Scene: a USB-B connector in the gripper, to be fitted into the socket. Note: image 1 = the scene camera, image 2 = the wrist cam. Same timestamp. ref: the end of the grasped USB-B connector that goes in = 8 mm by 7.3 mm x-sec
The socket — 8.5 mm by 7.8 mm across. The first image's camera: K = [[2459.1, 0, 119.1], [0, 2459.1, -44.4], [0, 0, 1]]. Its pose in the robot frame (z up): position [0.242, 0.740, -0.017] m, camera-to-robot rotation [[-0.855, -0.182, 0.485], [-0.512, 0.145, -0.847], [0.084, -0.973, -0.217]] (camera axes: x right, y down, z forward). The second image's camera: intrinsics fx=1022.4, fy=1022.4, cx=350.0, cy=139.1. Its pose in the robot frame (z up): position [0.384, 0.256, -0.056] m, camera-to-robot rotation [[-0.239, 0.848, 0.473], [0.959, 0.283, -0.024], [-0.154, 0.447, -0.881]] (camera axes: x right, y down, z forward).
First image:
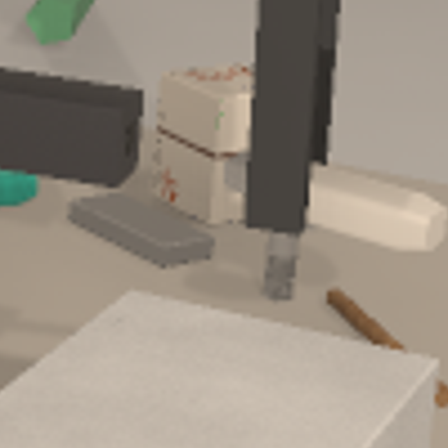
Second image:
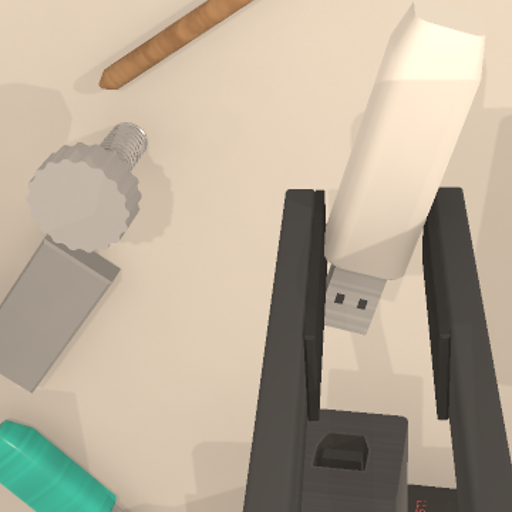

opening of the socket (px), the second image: [342, 451]
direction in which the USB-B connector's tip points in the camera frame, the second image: [-0.28, 0.84, 0.46]

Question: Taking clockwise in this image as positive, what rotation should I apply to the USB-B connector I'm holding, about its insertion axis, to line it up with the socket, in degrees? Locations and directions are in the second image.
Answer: +8°

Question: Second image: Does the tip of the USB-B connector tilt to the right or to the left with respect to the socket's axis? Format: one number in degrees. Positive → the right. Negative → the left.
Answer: -18

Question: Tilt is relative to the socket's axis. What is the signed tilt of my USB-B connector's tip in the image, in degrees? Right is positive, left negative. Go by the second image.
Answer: -18°
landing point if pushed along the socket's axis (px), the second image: [344, 436]
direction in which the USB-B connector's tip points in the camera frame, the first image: [-0.83, -0.20, 0.52]
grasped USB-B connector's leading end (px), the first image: [232, 170]
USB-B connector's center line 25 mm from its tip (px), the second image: [389, 183]

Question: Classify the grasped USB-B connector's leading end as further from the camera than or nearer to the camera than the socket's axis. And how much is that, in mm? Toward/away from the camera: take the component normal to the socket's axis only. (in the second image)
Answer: 3.5 mm further

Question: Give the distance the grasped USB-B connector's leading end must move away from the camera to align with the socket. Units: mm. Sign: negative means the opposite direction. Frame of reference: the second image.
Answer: -3.5
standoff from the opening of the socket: 24.7 mm
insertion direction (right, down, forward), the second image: [0.02, 0.89, 0.45]
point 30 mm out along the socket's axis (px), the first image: [256, 159]
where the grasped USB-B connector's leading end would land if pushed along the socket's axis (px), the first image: [128, 153]
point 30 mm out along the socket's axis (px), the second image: [337, 300]

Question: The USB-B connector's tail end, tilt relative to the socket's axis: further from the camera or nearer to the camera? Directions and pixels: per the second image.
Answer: nearer

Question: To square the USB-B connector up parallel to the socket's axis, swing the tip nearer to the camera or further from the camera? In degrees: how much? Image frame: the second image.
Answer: 2° nearer
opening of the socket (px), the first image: [129, 138]
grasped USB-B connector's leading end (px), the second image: [340, 315]
